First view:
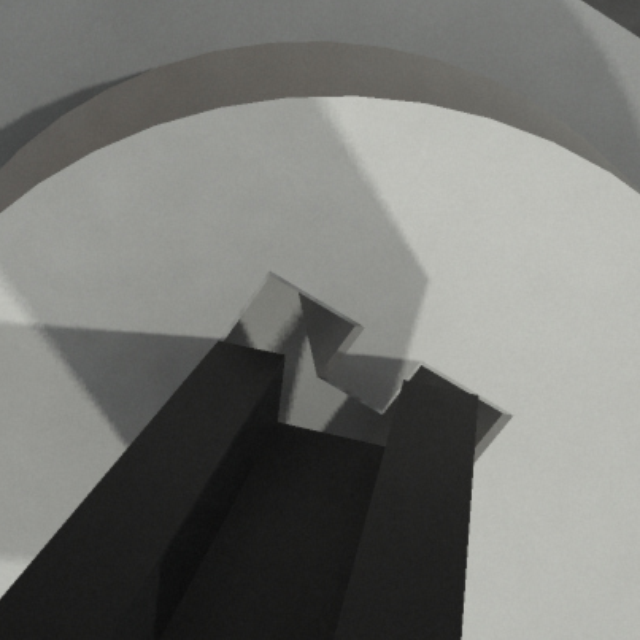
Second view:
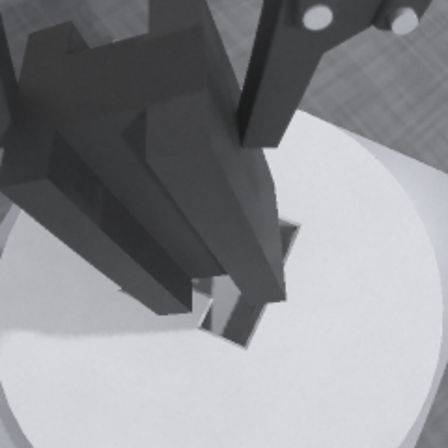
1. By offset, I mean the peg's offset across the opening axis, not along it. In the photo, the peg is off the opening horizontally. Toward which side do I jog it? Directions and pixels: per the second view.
The left side
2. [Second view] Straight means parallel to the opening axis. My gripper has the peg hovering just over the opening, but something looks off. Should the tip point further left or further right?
Further left.
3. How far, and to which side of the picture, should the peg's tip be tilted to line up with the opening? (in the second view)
17° to the left
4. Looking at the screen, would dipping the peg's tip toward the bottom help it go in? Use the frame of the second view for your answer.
No
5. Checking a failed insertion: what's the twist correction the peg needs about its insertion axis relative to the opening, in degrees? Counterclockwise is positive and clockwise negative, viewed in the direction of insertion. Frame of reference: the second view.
-28°
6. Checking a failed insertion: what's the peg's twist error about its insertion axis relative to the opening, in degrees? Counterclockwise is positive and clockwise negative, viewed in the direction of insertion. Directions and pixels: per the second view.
28°
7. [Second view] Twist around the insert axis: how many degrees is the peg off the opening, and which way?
28°, counterclockwise
